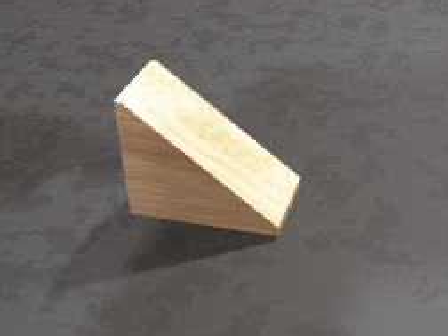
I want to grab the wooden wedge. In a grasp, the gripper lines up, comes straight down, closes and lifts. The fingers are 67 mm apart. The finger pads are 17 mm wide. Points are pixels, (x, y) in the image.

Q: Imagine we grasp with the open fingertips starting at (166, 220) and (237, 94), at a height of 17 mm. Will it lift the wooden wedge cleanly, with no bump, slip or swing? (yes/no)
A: yes
